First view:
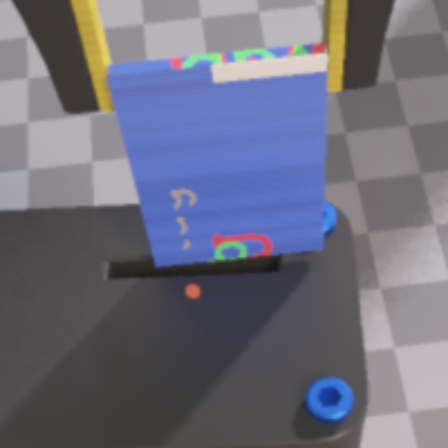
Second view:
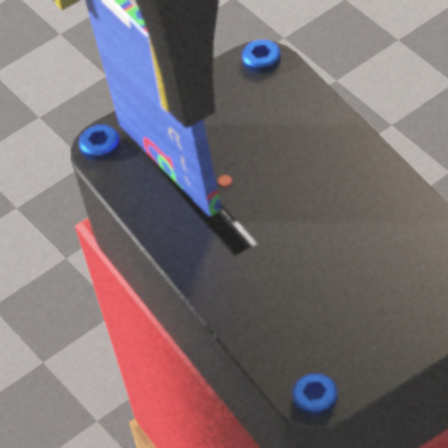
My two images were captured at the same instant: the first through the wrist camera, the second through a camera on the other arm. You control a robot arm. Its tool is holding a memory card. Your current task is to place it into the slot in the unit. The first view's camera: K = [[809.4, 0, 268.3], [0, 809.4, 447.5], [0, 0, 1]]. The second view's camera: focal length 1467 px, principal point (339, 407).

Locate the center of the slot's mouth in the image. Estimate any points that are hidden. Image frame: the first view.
(193, 264)
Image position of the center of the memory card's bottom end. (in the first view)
(239, 252)
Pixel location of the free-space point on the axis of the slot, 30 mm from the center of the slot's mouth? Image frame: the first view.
(163, 96)
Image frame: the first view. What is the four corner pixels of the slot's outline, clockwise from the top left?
(107, 260), (278, 252), (279, 269), (106, 277)
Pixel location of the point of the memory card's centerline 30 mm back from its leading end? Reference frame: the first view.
(218, 74)
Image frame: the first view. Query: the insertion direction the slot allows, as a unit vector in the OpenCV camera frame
[0.02, 0.42, 0.91]
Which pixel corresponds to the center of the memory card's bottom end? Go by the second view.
(169, 166)
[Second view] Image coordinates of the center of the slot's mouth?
(198, 197)
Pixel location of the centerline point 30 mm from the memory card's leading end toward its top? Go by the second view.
(134, 21)
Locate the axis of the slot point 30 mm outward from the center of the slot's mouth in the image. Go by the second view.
(169, 49)
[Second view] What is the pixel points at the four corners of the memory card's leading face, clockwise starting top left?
(119, 125), (130, 118), (221, 210), (210, 217)
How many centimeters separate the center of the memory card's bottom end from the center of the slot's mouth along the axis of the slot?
0.1 cm
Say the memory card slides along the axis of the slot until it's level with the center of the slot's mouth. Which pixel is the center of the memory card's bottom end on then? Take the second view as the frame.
(170, 172)
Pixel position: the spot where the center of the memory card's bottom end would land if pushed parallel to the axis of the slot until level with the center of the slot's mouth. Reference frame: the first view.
(239, 258)
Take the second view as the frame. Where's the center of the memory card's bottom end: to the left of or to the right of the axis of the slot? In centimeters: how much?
Left, 0.3 cm
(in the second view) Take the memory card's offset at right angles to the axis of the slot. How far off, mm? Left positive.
3 mm
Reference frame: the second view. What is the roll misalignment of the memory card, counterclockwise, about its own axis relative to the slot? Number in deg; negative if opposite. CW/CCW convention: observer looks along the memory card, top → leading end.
3
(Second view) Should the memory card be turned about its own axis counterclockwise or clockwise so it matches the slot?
Clockwise
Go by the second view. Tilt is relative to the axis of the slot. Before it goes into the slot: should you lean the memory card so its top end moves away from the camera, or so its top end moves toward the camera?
away
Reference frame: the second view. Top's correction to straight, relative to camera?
2° away from the camera.
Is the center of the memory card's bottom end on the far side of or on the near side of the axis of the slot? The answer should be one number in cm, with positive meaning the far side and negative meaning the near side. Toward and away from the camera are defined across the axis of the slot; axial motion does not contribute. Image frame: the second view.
0.6
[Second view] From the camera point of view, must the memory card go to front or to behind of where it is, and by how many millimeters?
To front, 6 mm
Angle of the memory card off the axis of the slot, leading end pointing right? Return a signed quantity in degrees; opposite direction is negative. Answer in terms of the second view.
1
